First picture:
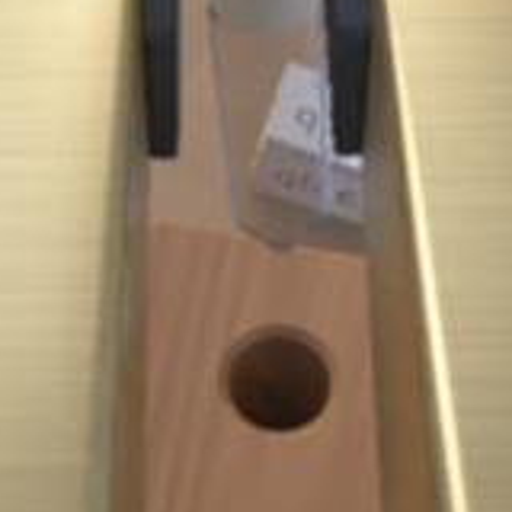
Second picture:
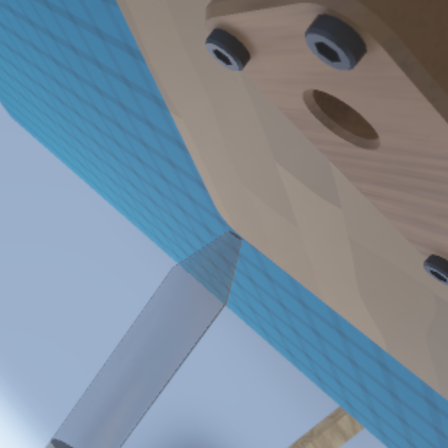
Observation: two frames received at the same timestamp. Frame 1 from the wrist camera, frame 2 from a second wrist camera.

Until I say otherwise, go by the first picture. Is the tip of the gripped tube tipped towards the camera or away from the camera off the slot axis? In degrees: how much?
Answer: away, 2°
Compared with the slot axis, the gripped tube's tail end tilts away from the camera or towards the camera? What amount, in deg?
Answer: towards, 2°
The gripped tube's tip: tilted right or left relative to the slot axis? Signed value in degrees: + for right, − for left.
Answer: 3
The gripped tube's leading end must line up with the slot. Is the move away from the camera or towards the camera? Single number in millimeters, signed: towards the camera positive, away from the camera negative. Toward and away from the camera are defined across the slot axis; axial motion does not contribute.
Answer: 3.4
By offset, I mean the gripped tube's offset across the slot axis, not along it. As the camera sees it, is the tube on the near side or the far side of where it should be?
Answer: the far side
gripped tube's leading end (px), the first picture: [282, 243]
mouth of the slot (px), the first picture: [279, 379]
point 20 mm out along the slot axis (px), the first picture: [282, 257]
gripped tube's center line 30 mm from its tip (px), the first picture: [265, 31]
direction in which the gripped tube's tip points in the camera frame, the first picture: [0.06, 0.69, 0.73]
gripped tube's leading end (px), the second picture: [235, 235]
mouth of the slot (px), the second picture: [340, 120]
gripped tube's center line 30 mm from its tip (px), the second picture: [99, 425]
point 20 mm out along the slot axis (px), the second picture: [226, 259]
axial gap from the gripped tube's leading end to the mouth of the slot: 16.7 mm
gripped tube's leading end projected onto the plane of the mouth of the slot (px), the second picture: [328, 121]
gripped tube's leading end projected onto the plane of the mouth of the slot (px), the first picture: [279, 345]
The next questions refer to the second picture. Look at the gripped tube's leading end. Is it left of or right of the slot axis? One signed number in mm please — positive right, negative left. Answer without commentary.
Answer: -1.0
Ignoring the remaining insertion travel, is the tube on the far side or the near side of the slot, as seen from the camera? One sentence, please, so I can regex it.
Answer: It is on the far side.
